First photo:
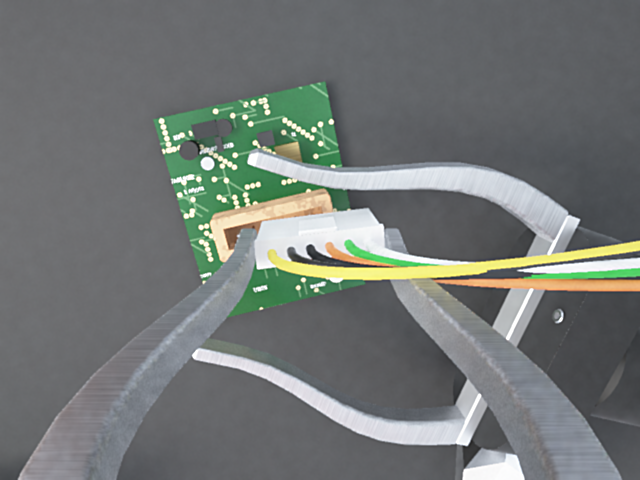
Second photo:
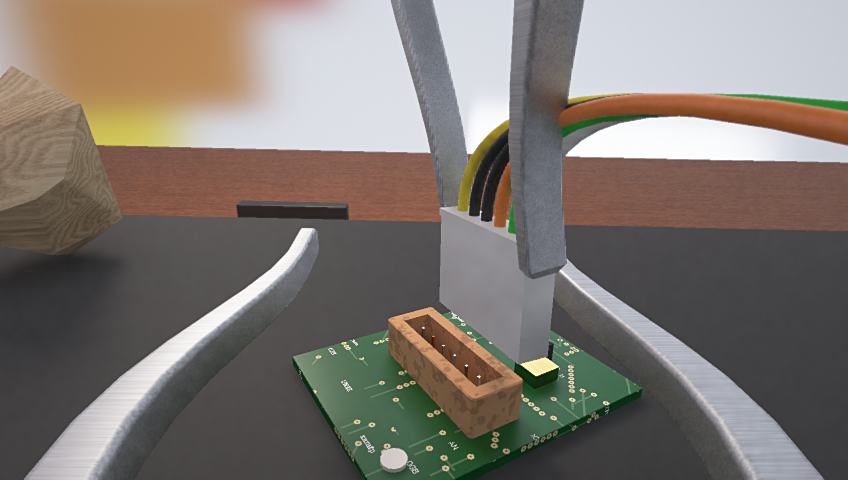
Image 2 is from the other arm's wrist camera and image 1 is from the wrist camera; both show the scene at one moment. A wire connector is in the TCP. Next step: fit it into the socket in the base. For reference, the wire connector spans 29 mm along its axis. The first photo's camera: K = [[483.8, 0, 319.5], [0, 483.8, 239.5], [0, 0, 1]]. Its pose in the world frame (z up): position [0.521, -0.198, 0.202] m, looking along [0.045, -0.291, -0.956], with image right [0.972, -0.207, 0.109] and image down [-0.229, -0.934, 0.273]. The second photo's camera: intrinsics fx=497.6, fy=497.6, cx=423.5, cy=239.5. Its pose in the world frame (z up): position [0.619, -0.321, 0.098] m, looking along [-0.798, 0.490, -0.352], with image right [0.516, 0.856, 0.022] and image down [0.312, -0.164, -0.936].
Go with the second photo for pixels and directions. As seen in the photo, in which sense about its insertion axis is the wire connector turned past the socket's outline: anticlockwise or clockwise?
clockwise
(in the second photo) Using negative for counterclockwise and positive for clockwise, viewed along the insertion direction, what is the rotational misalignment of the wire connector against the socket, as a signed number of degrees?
+5.3°
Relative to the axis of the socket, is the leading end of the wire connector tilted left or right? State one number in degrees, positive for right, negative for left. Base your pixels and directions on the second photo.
+1.0
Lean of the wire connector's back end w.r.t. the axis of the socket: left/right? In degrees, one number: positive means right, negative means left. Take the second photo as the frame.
-1.0
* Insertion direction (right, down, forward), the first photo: [-0.11, -0.27, 0.96]
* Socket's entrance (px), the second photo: (449, 346)
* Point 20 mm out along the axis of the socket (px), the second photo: (452, 286)
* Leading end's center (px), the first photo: (316, 225)
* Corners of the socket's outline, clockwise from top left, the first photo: (222, 228), (321, 206), (326, 227), (228, 250)
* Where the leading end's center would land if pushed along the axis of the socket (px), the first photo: (313, 216)
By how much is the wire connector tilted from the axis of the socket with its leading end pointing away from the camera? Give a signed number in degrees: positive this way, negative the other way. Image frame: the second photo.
-3.8
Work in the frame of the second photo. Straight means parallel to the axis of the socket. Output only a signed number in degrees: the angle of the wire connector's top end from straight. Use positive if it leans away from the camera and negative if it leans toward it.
3.8
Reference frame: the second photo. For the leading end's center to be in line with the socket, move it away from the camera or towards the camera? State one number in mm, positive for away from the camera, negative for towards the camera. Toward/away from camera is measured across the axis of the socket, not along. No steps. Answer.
+12
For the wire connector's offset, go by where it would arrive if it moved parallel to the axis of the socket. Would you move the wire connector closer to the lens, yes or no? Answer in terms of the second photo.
No
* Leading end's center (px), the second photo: (487, 326)
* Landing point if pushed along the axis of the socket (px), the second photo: (483, 372)
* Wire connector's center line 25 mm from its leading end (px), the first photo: (319, 244)
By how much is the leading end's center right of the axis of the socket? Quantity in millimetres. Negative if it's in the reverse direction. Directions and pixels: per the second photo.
+10
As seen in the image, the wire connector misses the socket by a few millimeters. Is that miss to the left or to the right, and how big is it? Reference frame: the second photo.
To the right, 10 mm
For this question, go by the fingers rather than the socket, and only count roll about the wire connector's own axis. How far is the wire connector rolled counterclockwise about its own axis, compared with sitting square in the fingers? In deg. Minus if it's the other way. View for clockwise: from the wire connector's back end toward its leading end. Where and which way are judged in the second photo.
+6.8
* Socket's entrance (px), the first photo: (275, 228)
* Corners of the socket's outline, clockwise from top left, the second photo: (403, 320), (427, 314), (503, 376), (476, 386)
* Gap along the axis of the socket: 14 mm
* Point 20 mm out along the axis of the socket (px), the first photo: (276, 242)
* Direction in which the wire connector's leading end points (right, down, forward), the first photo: [-0.04, -0.26, 0.96]
